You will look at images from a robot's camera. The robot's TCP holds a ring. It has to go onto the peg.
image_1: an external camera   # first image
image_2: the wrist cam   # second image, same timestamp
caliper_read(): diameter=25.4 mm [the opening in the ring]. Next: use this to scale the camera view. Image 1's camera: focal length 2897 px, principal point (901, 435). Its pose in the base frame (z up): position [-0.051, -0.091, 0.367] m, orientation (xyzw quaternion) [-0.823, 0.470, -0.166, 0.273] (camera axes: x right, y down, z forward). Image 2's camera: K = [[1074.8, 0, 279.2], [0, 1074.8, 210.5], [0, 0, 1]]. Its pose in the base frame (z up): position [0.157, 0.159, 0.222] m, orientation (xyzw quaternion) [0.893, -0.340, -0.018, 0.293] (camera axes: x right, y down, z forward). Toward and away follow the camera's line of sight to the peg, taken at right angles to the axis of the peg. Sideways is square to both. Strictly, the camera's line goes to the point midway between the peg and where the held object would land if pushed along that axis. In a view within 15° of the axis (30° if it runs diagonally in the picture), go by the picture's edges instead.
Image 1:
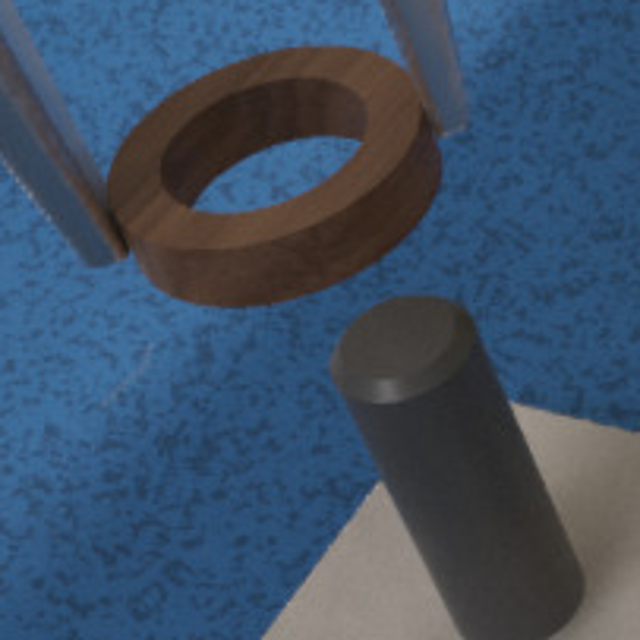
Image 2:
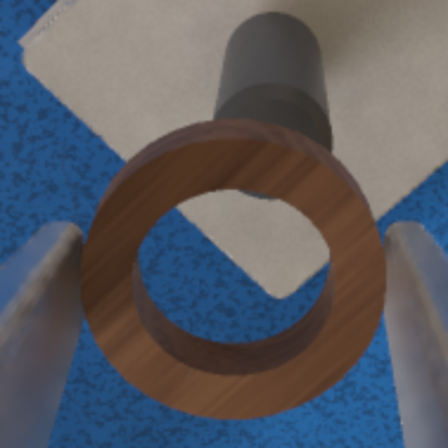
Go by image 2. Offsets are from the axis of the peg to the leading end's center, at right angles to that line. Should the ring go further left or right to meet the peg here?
right

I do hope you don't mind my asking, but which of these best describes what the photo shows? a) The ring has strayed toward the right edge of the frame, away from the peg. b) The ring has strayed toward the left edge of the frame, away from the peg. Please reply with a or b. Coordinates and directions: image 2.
b
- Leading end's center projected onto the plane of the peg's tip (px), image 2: (241, 177)
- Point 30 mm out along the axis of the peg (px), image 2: (269, 222)
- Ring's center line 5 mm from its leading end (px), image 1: (275, 171)
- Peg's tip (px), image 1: (397, 336)
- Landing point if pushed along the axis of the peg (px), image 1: (371, 374)
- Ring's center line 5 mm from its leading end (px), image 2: (234, 272)
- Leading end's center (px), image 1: (289, 203)
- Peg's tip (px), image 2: (271, 146)

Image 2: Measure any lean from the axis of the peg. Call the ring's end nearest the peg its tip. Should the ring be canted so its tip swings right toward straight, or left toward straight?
Right

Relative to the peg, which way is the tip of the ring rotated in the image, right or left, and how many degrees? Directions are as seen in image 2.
Left, 1.8 degrees

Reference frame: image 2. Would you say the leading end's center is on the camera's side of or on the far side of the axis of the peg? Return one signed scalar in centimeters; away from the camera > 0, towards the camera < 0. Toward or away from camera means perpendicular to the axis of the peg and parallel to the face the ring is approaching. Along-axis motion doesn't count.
0.54

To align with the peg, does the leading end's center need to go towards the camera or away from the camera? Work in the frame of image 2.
Towards
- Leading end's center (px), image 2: (234, 257)

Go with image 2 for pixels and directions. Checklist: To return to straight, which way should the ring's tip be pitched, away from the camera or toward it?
The tip should be pitched 2.7° toward the camera.

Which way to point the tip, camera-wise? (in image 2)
Toward the camera.
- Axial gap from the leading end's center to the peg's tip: 2.98 cm
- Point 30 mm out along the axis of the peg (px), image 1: (317, 164)
